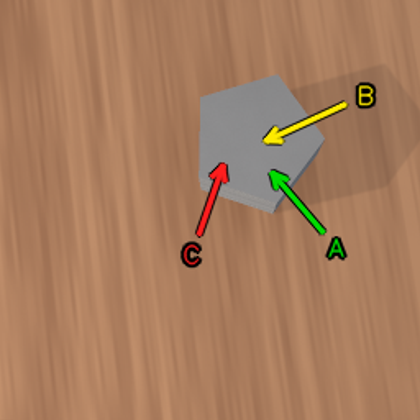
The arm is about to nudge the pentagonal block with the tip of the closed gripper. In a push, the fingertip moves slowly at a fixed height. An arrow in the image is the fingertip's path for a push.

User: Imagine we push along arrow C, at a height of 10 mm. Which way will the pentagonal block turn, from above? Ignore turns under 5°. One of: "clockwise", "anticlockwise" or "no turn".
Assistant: clockwise

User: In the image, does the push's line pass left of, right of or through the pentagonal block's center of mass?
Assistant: Left of it

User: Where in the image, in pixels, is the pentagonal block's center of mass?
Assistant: (254, 145)

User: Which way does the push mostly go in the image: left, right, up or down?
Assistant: up

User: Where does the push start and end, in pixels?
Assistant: From (199, 233) to (222, 166)
